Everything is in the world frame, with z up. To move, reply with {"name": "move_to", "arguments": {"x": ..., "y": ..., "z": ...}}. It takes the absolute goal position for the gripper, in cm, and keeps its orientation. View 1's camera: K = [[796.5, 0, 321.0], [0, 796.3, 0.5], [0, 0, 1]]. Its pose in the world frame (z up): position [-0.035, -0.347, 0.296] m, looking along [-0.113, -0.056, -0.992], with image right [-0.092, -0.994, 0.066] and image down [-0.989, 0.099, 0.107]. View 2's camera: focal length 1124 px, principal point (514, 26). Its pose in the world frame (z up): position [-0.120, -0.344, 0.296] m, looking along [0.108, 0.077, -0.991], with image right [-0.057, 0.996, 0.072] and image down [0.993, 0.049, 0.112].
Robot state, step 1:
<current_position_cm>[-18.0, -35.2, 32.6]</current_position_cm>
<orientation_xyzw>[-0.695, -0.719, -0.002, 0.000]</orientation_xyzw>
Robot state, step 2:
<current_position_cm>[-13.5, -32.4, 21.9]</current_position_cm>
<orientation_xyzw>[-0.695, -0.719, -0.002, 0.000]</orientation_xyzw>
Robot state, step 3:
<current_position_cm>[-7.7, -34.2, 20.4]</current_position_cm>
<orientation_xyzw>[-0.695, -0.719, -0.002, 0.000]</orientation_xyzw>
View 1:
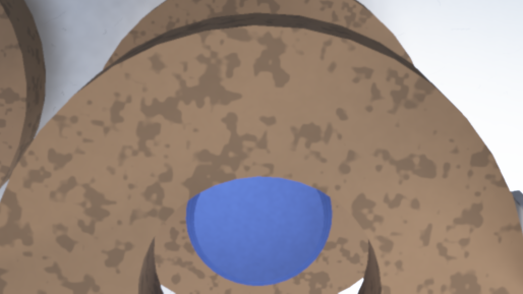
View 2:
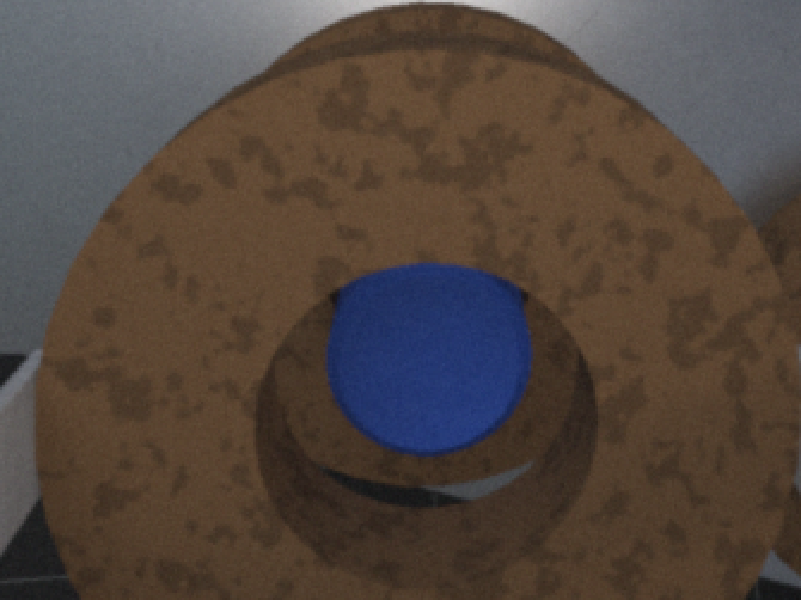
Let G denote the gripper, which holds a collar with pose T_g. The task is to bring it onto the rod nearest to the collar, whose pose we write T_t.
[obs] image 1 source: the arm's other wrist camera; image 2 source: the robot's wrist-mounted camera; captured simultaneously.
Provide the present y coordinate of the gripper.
-34.2 cm
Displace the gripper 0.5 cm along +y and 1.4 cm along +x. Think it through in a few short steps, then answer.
Now at [-7.7, -34.2, 20.4]
Move by [1.4, 0.5, 0.0]
x: -7.7 + 1.4 = -6.3
y: -34.2 + 0.5 = -33.7
z: 20.4 + 0.0 = 20.4
So: {"name": "move_to", "arguments": {"x": -6.3, "y": -33.7, "z": 20.4}}
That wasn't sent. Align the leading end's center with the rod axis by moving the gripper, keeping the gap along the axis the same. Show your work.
Now at [-7.7, -34.2, 20.4]
Move by [0.2, 0.0, 0.0]
x: -7.7 + 0.2 = -7.5
y: -34.2 + 0.0 = -34.2
z: 20.4 + 0.0 = 20.4
So: {"name": "move_to", "arguments": {"x": -7.5, "y": -34.2, "z": 20.4}}
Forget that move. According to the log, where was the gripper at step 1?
[-18.0, -35.2, 32.6]
